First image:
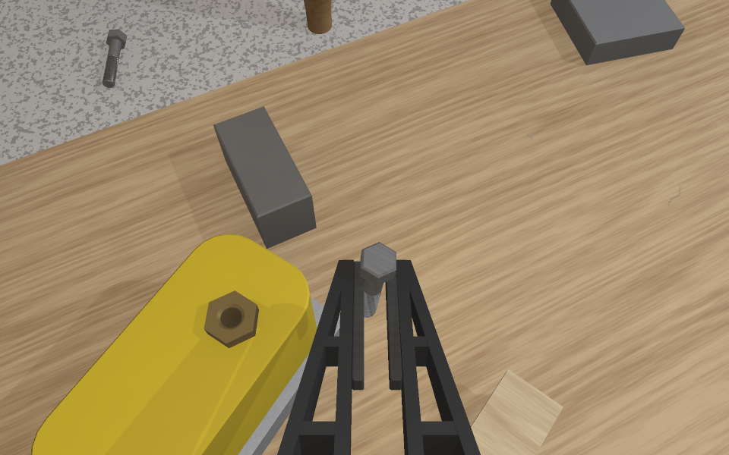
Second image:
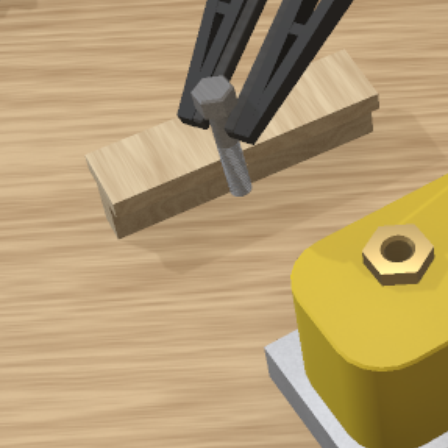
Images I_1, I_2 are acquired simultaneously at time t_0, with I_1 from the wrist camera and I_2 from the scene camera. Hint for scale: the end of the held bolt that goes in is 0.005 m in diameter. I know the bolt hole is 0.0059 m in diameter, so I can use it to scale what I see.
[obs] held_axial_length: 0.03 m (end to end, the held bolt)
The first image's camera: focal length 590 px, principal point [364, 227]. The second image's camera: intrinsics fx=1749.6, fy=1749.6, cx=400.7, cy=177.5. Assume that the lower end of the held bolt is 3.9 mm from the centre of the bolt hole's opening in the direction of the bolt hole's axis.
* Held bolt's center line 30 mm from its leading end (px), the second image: [211, 88]
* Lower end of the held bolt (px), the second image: [241, 189]
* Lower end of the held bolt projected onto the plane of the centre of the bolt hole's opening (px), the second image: [243, 201]
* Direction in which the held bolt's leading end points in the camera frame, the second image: [0.13, 0.69, 0.72]
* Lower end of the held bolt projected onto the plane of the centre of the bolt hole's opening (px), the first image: [366, 314]
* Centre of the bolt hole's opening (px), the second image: [397, 248]
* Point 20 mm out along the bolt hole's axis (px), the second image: [392, 186]
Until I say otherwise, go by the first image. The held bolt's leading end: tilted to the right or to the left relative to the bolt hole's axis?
Left
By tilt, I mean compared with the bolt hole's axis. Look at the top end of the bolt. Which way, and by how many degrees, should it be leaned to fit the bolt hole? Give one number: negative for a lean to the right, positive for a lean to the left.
+4.7°
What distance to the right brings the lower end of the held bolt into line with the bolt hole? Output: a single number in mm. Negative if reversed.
-35.4
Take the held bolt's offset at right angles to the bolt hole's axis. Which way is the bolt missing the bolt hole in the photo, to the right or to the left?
It's missing it to the right.
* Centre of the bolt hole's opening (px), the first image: [230, 316]
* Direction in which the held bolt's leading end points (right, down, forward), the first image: [-0.09, 0.49, 0.87]
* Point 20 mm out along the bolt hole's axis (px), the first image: [214, 286]
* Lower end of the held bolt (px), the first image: [366, 309]
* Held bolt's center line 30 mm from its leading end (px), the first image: [379, 259]
